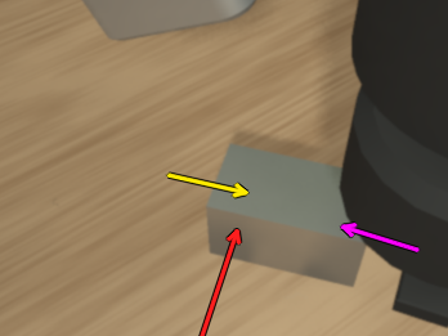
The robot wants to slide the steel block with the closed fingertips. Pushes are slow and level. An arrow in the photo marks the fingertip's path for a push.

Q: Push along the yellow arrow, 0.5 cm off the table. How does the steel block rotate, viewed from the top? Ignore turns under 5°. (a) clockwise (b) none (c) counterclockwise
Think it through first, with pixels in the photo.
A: The push goes from [169, 175] to [245, 192].
In the photo, it goes mostly right.
The center of mass is at [292, 215]. Projected to the push's height, it's at [290, 231].
The push's line passes above the center of mass.
Pushing right, above the center of mass, turns it clockwise.
Answer: a
